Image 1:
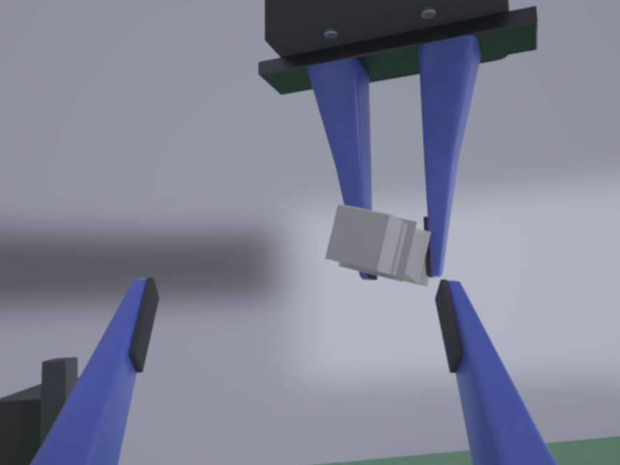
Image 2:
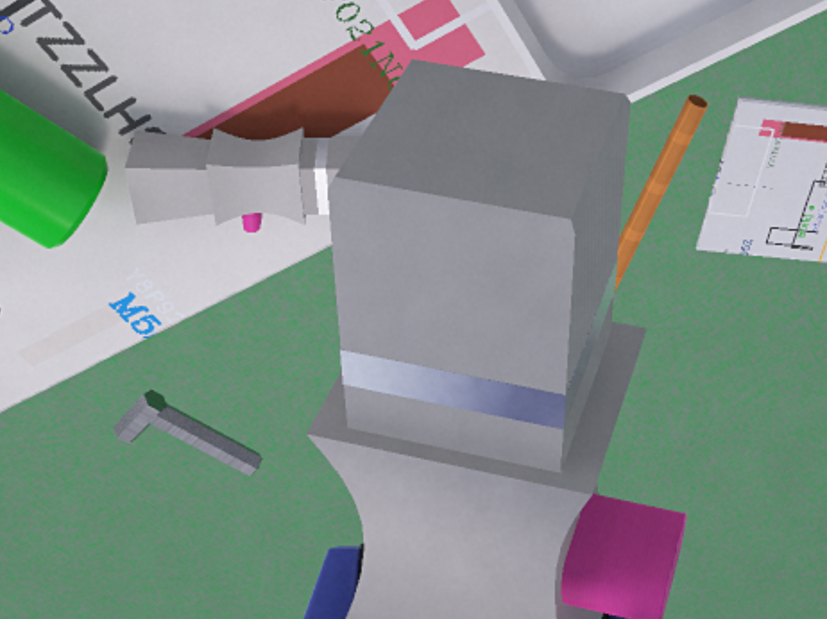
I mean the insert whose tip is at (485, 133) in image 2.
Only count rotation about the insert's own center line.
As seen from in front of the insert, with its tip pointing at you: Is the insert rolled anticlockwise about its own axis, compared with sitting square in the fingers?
no
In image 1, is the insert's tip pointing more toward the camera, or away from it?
toward
